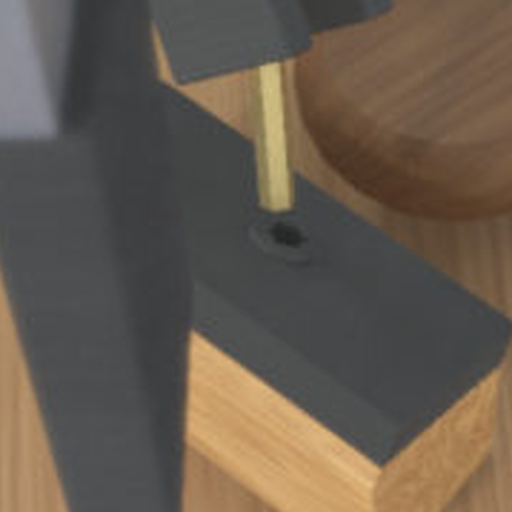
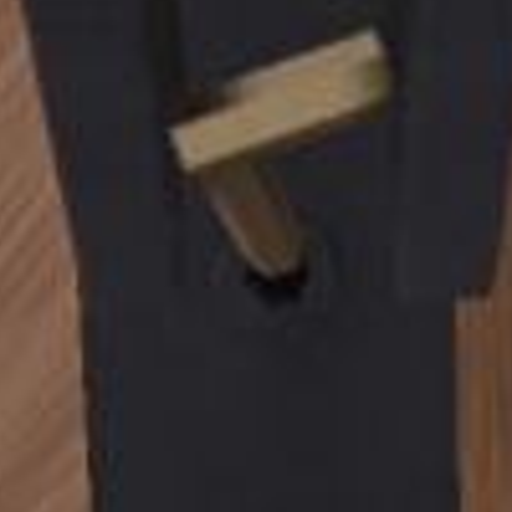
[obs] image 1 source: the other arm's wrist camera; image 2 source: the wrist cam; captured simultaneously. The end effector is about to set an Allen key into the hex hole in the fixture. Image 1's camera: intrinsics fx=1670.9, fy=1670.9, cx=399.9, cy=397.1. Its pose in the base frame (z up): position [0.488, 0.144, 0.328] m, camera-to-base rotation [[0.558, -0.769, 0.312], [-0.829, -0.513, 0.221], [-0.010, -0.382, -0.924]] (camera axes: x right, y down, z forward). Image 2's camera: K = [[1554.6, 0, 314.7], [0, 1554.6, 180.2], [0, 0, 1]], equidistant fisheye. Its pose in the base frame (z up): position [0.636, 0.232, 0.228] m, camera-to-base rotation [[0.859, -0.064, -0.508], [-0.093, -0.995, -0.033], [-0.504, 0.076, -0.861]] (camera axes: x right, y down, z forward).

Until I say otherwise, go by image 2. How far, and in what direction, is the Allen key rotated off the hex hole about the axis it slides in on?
18 degrees counterclockwise
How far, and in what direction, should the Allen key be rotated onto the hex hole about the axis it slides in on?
18 degrees clockwise
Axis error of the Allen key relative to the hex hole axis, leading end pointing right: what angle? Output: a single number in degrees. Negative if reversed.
4
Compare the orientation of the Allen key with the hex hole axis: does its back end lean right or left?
Left
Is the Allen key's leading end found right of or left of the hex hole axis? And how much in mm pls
0 mm
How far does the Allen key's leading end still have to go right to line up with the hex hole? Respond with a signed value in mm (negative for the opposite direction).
0
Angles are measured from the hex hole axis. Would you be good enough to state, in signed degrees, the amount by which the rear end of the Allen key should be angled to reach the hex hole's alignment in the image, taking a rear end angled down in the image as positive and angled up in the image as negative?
+20°
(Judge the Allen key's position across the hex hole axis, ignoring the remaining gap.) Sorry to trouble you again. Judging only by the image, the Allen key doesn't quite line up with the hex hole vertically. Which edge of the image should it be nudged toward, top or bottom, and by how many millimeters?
Bottom, 3 mm
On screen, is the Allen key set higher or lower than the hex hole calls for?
higher
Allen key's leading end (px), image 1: [278, 204]
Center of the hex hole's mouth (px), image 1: [287, 233]
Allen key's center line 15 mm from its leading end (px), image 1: [270, 104]
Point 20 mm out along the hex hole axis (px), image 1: [325, 118]
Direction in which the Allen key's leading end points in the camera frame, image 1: [0.03, 0.81, 0.58]
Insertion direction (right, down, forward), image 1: [-0.30, 0.69, 0.66]
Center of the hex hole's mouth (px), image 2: [279, 277]
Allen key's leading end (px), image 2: [274, 248]
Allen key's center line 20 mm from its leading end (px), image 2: [240, 178]
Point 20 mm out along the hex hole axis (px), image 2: [268, 315]
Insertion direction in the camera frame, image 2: [0.01, -0.07, 1.00]
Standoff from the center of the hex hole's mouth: 4 mm
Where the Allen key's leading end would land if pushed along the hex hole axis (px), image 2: [276, 243]
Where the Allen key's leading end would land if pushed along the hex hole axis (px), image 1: [271, 223]
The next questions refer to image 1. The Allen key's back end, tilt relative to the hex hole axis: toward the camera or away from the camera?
Away
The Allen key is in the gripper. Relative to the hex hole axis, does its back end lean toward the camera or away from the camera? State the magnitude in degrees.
6 deg away
